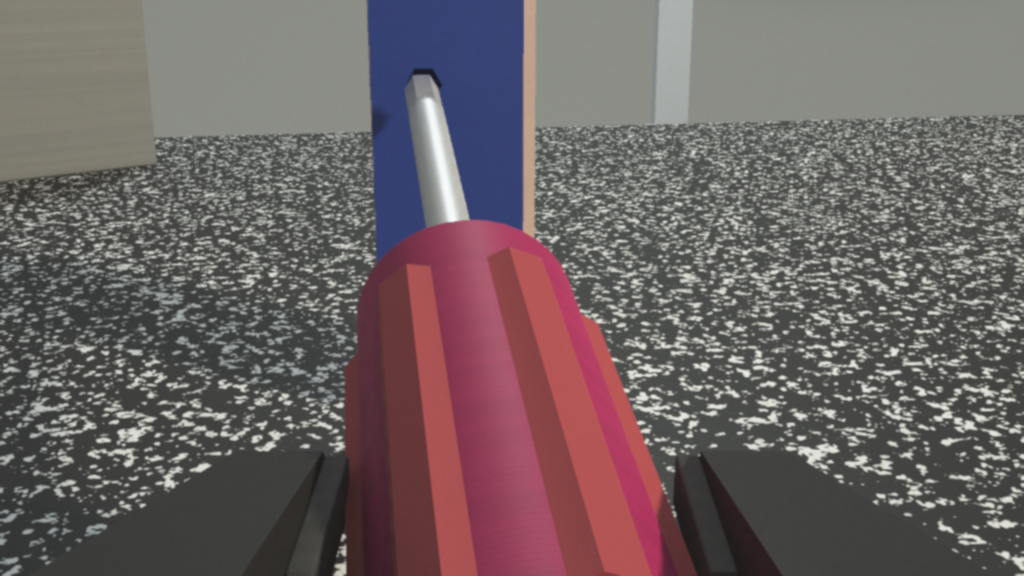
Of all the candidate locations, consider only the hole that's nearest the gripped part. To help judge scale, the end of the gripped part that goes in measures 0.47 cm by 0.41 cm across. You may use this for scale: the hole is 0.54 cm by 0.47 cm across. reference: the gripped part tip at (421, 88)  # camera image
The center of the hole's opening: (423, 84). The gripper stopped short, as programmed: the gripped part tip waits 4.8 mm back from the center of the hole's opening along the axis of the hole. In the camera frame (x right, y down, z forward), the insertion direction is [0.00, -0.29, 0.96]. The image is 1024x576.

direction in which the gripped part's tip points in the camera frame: [-0.14, -0.48, 0.86]
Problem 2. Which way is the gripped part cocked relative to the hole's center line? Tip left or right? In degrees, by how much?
left, 8 degrees
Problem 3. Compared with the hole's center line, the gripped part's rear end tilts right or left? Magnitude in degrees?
right, 8 degrees
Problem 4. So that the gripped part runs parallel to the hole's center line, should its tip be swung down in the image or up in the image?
down
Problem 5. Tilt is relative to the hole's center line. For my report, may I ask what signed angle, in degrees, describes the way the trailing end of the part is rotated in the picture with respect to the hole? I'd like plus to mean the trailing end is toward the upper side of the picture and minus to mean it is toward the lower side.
-13°
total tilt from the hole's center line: 15 degrees
